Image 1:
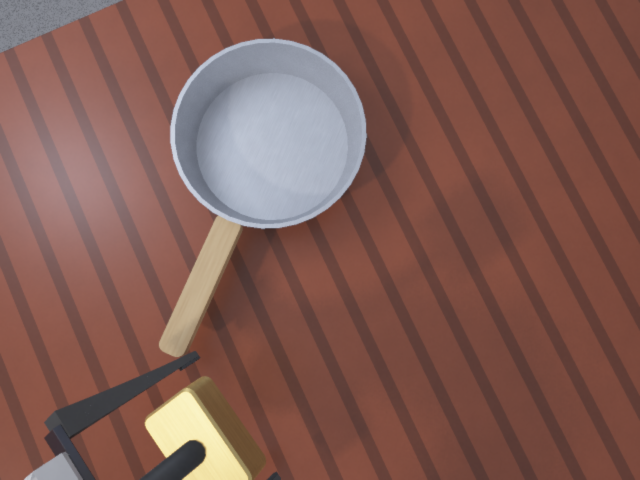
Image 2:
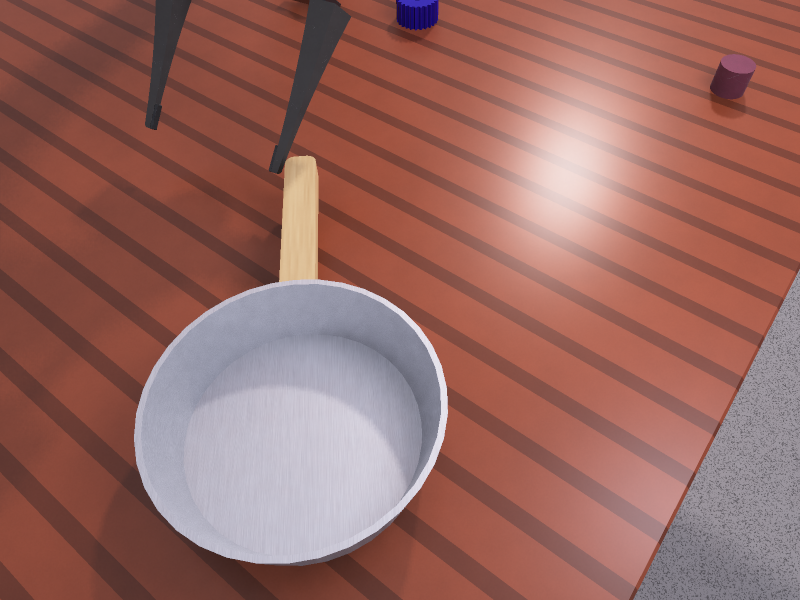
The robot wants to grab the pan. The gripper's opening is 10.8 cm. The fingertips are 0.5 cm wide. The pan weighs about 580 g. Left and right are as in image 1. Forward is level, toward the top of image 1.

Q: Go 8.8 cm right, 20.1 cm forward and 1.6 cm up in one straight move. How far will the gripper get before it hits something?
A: About 0.3 cm
